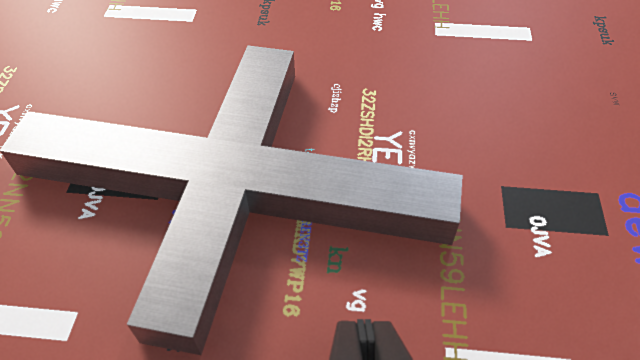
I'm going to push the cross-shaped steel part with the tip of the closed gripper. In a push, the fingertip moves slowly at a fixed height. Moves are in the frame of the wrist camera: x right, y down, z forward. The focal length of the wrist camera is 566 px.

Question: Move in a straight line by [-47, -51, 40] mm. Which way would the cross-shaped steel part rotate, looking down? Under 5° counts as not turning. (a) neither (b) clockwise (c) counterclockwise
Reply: a

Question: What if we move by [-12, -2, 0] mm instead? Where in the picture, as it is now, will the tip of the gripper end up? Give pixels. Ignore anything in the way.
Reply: [320, 329]

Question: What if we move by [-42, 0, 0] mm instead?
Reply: [212, 336]
